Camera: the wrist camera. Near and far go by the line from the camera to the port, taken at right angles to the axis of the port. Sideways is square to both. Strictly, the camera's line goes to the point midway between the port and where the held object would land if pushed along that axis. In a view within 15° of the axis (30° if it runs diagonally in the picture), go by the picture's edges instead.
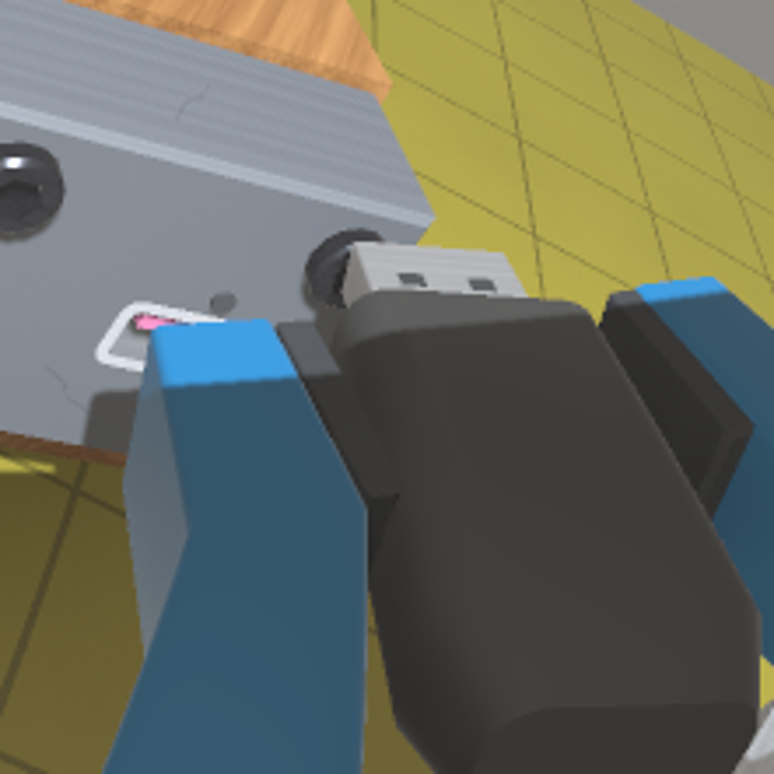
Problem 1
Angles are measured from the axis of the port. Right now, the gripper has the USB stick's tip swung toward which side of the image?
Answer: Right

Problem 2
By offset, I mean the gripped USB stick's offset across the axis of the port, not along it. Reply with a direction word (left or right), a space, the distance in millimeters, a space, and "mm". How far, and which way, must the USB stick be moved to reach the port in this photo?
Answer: left 18.7 mm

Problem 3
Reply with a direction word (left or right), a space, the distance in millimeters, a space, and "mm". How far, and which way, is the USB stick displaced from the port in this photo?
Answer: right 18.7 mm

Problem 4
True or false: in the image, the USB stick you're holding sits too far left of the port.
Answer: False

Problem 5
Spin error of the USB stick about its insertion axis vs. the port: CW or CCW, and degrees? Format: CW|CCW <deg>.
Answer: CCW 17

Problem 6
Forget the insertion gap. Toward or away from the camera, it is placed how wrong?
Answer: Too much toward the camera

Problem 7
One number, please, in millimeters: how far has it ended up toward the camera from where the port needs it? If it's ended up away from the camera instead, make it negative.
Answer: +3.6 mm

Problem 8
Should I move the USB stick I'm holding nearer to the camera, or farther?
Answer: I should move it farther.

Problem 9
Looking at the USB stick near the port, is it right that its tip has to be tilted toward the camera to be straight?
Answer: Yes
